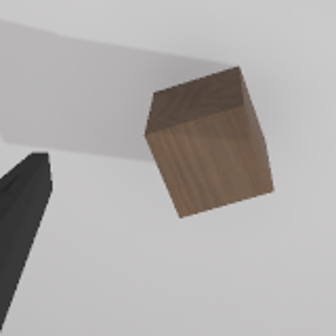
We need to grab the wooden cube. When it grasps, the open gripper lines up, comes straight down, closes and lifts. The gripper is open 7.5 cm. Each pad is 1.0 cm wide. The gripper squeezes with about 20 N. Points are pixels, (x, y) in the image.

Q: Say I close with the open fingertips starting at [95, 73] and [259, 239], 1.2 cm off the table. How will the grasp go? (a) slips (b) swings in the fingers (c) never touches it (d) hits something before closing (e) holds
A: e
